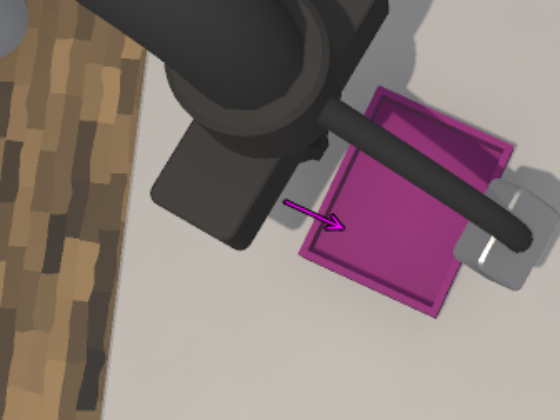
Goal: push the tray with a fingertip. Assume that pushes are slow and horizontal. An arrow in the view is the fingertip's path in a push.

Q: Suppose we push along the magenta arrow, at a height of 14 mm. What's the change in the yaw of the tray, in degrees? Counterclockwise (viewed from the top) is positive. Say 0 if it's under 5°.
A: 14
